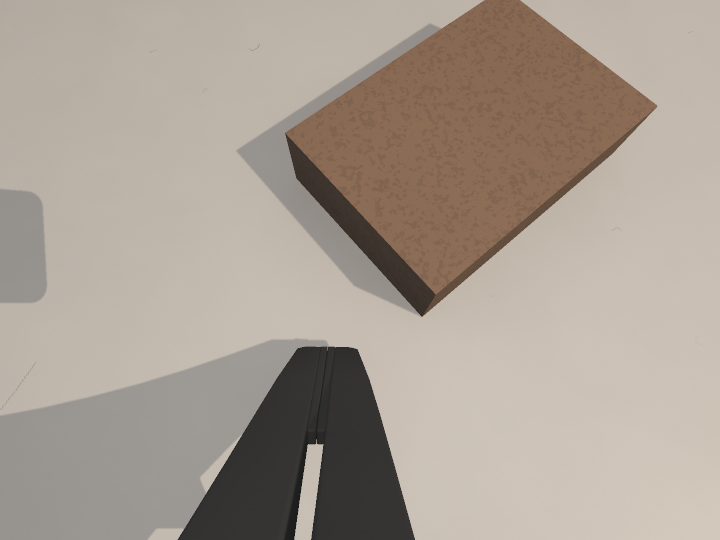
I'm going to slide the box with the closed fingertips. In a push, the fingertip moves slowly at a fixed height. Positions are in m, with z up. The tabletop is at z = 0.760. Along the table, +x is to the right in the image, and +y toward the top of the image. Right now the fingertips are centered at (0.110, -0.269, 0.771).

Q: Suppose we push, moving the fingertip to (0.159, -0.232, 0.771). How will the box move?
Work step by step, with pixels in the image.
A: The push goes from (328, 351) to (465, 251).
In the image, it goes mostly right.
The center of mass is at (464, 144). Projected to the push's height, it's at (462, 151).
The push's line passes below the center of mass.
Pushing right, below the center of mass, turns it counterclockwise.
Answer: It slides, and turns counterclockwise by about 20° (seen from above).
